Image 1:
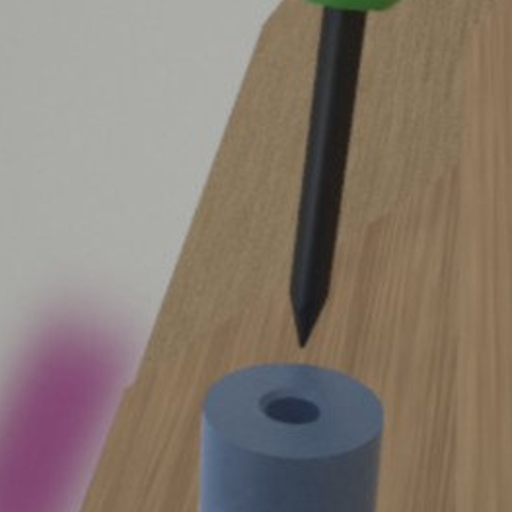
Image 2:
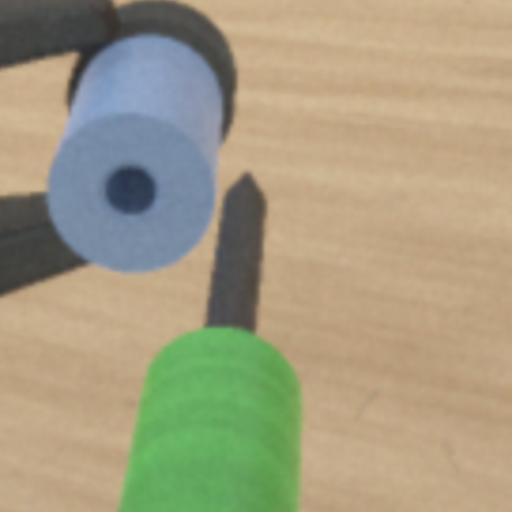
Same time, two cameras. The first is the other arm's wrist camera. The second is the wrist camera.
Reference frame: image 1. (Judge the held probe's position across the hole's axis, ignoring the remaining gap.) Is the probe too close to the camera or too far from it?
Too far
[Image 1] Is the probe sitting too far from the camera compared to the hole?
Yes
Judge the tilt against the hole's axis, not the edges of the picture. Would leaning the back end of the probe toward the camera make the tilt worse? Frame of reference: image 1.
Yes
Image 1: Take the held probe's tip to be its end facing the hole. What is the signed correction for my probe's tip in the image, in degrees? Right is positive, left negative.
3°
